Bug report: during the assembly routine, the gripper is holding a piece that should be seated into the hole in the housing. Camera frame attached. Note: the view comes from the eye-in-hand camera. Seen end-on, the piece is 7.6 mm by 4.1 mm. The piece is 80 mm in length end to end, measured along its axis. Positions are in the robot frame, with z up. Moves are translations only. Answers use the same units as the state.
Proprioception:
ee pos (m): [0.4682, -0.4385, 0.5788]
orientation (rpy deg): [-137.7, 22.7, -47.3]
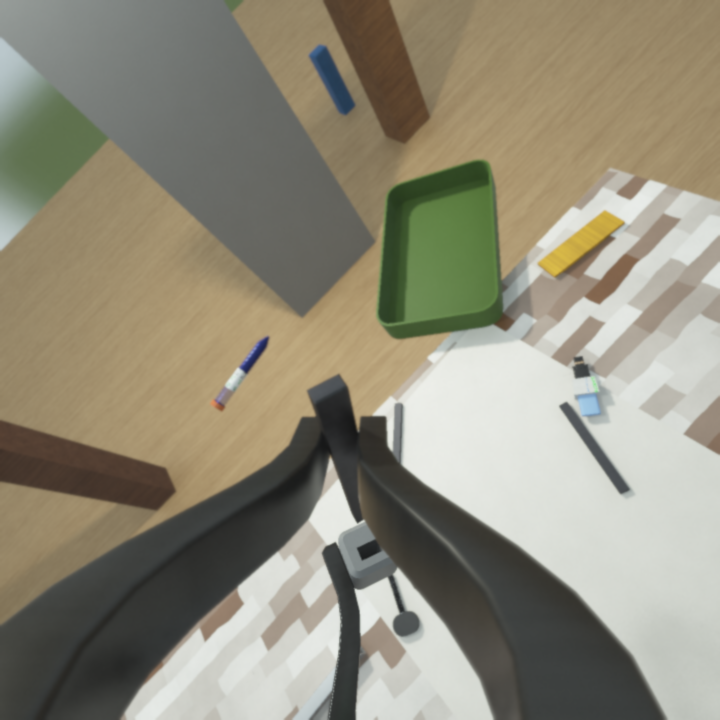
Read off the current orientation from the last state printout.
[-137.7, 22.7, -47.3]

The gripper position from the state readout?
[0.4682, -0.4385, 0.5788]
